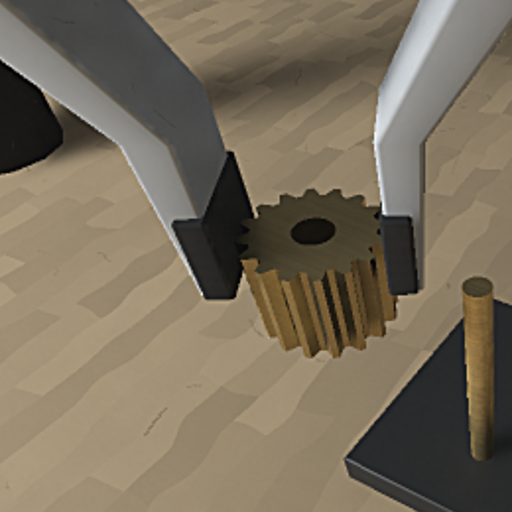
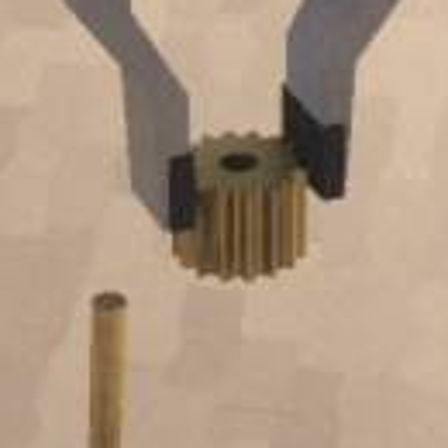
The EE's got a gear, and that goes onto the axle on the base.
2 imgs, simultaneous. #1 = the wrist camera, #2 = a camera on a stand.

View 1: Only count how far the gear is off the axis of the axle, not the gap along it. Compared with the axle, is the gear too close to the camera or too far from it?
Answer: Too close
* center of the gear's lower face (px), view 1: (332, 308)
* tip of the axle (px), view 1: (477, 286)
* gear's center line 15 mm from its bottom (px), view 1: (318, 252)
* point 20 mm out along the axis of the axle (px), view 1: (474, 210)
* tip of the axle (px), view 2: (109, 300)
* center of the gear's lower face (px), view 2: (239, 248)
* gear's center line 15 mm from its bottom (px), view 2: (238, 184)
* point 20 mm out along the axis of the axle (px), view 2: (111, 213)
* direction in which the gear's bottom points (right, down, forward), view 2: [-0.02, 0.92, 0.40]
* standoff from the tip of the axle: 2 mm
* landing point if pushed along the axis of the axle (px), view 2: (239, 256)
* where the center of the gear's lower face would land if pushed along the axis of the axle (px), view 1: (333, 315)
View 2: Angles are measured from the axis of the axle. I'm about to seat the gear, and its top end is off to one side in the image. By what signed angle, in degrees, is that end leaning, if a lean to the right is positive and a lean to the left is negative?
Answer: -3°
